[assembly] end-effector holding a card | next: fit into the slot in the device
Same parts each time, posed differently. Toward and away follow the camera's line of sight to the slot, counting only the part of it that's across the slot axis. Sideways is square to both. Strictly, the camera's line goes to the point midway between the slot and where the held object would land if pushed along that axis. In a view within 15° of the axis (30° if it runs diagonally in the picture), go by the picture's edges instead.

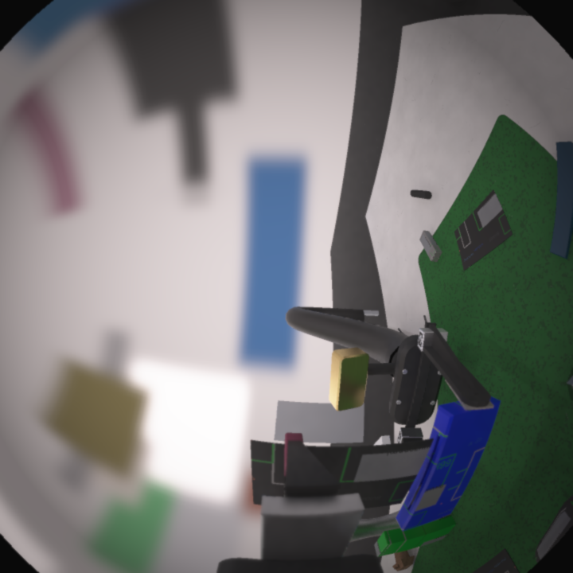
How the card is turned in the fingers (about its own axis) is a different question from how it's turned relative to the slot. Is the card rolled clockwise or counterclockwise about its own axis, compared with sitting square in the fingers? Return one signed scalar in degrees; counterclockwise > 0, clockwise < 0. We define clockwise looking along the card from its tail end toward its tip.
-6
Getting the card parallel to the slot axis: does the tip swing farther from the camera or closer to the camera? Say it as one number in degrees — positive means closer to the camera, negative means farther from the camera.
-4
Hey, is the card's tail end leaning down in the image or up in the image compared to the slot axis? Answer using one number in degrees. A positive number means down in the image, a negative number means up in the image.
-4
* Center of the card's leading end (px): (416, 475)
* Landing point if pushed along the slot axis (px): (420, 474)
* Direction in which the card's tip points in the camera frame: [0.99, 0.05, -0.10]

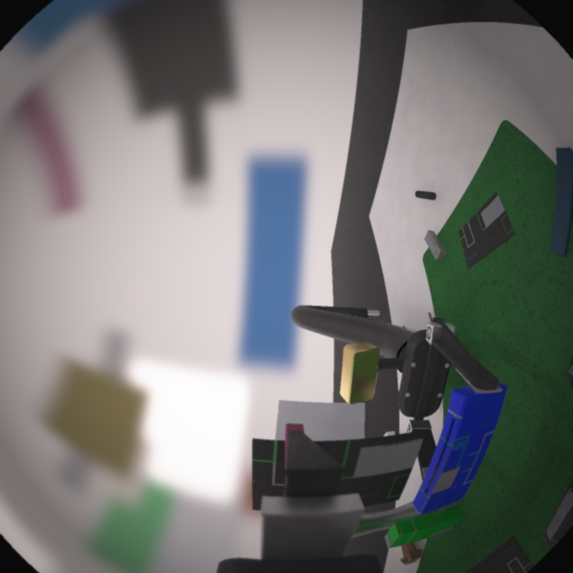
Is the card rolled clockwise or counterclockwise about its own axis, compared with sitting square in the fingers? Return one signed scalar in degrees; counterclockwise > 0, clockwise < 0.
0
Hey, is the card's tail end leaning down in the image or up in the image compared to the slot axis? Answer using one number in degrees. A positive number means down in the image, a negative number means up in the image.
0
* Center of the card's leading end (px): (412, 468)
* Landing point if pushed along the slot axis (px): (433, 462)
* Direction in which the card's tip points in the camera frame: [1.00, 0.06, 0.00]

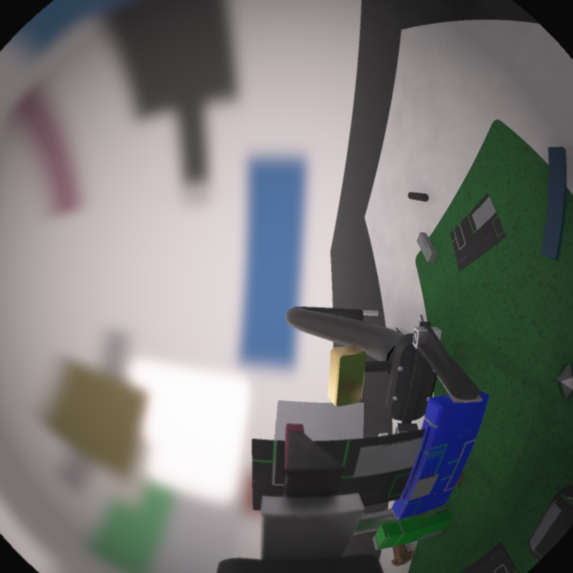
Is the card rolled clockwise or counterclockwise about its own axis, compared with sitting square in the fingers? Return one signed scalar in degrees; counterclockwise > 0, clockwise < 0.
0
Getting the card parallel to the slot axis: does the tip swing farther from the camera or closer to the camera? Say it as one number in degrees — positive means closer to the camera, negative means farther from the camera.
0
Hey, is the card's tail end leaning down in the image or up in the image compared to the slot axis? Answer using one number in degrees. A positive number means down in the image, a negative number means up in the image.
0
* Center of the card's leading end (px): (412, 467)
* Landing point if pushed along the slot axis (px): (415, 467)
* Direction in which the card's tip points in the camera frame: [1.00, 0.05, 0.00]
